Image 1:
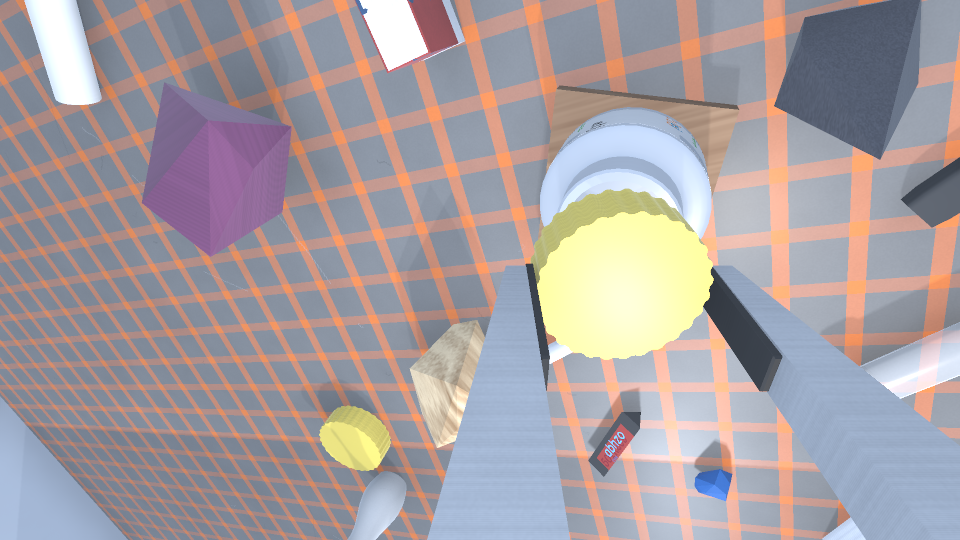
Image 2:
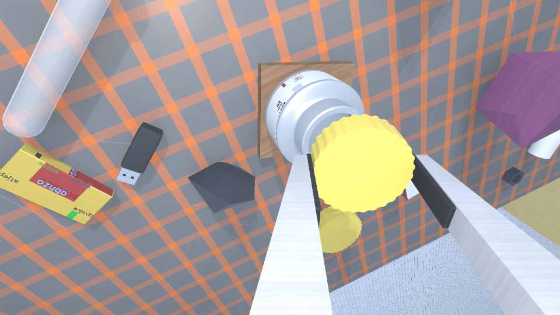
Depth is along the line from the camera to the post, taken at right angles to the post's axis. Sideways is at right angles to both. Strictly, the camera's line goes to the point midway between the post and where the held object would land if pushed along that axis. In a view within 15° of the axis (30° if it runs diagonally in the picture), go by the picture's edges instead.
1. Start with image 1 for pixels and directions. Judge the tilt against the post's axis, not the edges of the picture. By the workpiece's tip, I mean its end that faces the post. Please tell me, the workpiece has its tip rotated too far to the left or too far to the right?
Too far to the left.
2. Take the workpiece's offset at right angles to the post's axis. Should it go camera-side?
Yes.
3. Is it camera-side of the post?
No.
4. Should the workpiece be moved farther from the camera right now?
No
